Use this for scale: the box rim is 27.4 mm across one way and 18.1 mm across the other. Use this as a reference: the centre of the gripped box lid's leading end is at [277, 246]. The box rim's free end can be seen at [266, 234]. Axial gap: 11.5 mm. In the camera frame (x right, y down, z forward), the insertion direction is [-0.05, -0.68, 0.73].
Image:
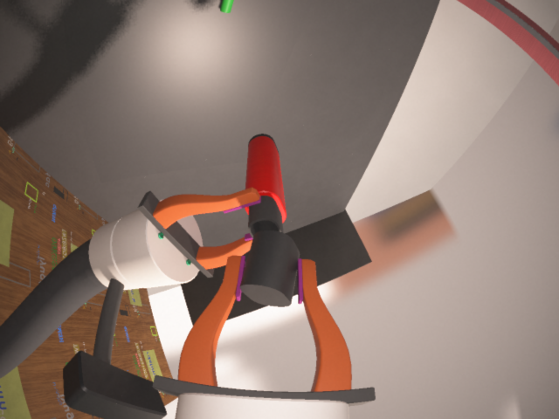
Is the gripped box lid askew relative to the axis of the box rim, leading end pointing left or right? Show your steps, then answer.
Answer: Leading end at [277, 246]
30 mm back along its center line: [266, 295]
If it were straight, that would be at [280, 292]
The difference has a component of 14.4 px left
At about 2.0 px/mm, that's 14.4 / 2.0 = 7.2 mm
Its rear end leans asin(7.2 / 30) = 14° that way, so its leading end points right
Final answer: Right
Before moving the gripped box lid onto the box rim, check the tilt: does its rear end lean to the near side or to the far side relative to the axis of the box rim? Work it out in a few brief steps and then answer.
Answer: If it were straight, the gripped box lid would be seen about 50° from end-on
It's seen about 61° from end-on
Its rear end leans 61 - 50 = 11° to the far side, so its leading end points to the near side
Final answer: Far side
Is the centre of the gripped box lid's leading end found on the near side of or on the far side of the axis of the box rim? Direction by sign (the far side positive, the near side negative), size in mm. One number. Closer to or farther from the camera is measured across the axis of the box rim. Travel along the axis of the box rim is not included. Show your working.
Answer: Leading end at [277, 246], box rim at [266, 234]
Gap along the axis ≈ 11.5 mm
Pushed straight on, it lands at [276, 231]
Its miss has a component of 2.6 px to the near side
Scale that way ≈ 1.13 px/mm
Offset = 2.6 / 1.13 = 2.3 mm
Final answer: -2.3
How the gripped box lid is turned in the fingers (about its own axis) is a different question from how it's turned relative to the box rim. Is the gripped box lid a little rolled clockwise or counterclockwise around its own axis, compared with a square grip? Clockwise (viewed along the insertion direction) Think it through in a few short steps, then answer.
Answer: Across its leading end, its midline runs from [258, 246] to [296, 245]
Square in the fingers, that would run from [257, 242] to [297, 249]
So it's rolled about 22° counterclockwise
Final answer: Counterclockwise
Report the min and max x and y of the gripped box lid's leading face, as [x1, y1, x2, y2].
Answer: [253, 229, 299, 259]
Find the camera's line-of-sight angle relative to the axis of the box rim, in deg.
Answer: 48
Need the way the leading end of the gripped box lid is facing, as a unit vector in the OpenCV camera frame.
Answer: [0.19, -0.79, 0.59]
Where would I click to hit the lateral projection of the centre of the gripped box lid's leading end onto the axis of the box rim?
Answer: [267, 249]
